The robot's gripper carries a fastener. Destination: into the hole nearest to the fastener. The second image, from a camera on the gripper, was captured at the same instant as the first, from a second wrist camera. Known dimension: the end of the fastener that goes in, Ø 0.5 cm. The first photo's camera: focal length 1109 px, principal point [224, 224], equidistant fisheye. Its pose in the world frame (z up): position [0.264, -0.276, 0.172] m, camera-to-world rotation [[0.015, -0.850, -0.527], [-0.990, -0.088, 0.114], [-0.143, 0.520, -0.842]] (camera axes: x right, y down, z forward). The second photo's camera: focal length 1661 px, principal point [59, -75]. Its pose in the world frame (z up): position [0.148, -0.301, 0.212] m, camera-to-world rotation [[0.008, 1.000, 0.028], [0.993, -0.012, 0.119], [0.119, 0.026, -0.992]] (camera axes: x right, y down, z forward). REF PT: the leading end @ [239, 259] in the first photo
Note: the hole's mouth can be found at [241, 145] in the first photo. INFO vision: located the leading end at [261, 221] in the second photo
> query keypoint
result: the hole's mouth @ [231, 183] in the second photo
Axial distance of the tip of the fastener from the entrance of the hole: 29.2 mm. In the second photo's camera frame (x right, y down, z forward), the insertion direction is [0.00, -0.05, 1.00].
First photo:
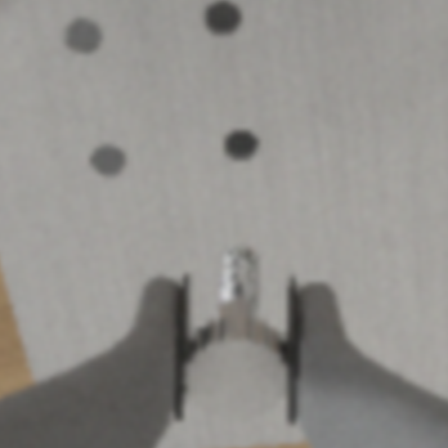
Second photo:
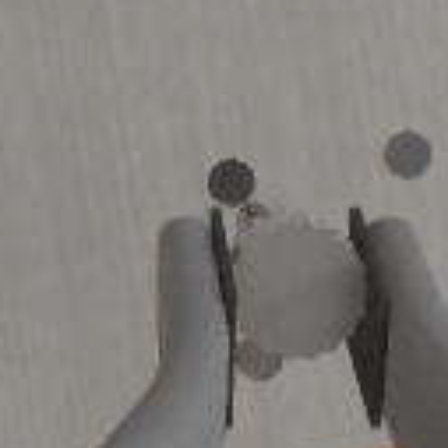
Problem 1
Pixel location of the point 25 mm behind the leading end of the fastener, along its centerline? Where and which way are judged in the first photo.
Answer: [236, 377]

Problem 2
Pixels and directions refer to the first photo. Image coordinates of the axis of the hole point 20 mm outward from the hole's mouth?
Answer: [240, 210]

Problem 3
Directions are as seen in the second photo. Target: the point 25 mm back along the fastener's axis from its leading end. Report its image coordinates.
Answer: [296, 289]

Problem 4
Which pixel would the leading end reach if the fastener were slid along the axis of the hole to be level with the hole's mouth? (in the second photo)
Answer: [231, 165]

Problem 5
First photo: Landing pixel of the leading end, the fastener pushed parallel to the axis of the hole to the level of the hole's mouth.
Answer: [241, 157]

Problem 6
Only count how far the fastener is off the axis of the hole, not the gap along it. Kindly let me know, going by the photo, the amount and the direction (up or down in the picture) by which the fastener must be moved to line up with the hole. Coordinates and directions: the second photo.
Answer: Down, 2.1 mm

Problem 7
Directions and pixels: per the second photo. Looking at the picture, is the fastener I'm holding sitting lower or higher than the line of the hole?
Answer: higher

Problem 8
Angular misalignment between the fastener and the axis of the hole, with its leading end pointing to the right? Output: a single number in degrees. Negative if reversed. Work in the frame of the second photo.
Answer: 0
